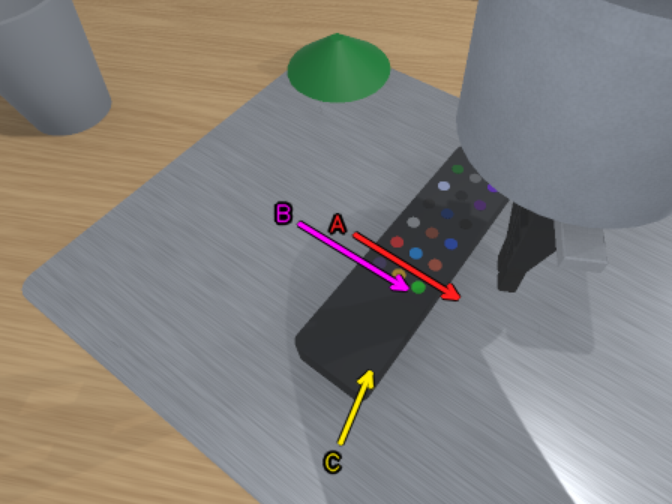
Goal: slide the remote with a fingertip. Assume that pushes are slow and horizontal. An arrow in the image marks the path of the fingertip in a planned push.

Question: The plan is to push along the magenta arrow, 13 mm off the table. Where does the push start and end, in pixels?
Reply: From [299, 224] to [405, 288]

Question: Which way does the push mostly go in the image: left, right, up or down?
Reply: right

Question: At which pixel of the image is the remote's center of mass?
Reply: [418, 256]

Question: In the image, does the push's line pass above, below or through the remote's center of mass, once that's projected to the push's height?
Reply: Below it

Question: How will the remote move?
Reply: It slides, and turns counterclockwise by about 20° (seen from above).
